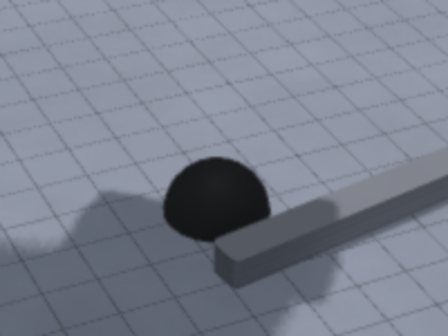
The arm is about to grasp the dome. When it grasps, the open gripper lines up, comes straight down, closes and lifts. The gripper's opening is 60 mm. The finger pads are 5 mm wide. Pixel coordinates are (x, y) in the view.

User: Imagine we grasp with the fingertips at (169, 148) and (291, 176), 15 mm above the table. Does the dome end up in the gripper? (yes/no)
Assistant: no
